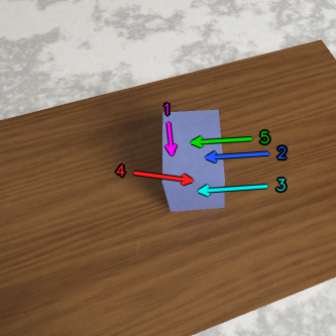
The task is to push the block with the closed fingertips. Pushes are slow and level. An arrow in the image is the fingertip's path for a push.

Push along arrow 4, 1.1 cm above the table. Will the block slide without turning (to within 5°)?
No

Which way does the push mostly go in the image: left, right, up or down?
right

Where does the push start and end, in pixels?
From [134, 172] to [191, 180]
